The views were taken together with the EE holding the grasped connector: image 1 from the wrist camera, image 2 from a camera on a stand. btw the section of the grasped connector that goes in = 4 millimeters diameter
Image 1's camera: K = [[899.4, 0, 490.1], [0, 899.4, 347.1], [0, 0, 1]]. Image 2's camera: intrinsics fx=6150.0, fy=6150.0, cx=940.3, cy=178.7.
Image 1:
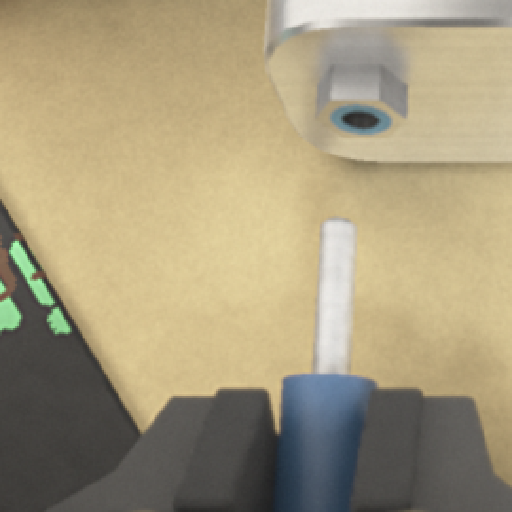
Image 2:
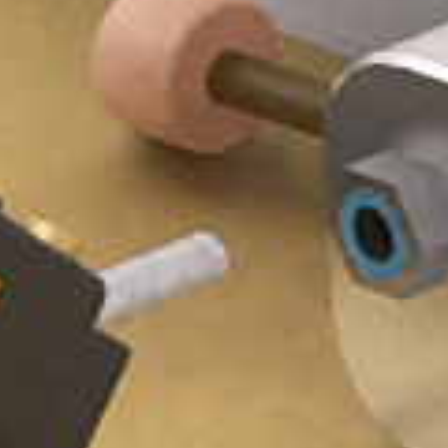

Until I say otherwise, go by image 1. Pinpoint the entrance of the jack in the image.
[360, 119]
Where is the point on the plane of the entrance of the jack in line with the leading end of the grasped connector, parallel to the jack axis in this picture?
[344, 108]
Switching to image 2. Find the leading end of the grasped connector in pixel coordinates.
[216, 255]
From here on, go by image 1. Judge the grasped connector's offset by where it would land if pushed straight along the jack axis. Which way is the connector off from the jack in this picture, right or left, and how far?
Left, 1.9 mm
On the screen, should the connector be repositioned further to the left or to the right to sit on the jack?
It should be repositioned further to the right.
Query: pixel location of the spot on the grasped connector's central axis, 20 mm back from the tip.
[329, 402]
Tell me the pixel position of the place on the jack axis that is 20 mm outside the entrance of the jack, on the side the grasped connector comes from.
[353, 284]
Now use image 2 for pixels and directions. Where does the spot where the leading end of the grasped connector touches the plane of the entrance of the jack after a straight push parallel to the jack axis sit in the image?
[357, 197]
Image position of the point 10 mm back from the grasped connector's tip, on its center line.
[108, 299]
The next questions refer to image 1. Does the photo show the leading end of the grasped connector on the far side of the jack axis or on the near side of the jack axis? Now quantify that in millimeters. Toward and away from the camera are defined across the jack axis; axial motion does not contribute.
near side, 2.3 mm
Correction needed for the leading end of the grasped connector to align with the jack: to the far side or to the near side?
far side
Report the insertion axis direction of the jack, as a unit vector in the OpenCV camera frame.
[0.00, -0.97, 0.24]
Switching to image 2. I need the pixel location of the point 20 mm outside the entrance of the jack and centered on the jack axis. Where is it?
[165, 322]
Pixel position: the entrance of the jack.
[373, 234]
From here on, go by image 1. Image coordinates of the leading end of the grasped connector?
[339, 222]
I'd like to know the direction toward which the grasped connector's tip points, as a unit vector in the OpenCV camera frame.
[0.01, -0.97, 0.24]
